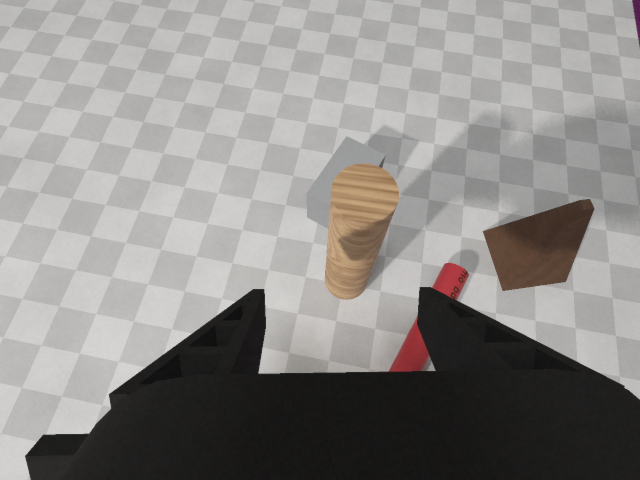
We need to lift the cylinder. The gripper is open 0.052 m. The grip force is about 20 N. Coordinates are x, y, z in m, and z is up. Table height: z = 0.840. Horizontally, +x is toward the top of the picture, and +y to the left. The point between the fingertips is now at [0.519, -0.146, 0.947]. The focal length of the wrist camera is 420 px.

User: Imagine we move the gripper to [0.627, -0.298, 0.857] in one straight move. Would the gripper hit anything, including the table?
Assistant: Yes
